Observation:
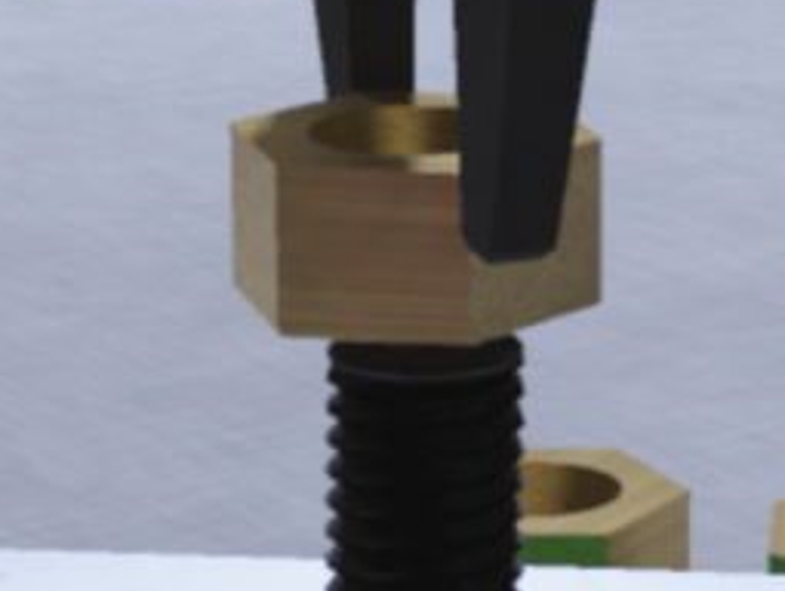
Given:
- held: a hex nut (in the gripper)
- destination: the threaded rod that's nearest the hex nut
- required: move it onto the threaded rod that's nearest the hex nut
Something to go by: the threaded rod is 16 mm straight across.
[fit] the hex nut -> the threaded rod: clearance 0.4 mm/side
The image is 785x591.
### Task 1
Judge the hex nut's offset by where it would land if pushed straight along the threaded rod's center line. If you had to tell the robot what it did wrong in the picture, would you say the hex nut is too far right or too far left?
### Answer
I'd say it's too far left.

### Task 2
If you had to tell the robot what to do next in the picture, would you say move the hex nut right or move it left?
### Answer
I'd say move it right.

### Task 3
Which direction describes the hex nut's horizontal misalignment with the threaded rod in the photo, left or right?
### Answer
Left
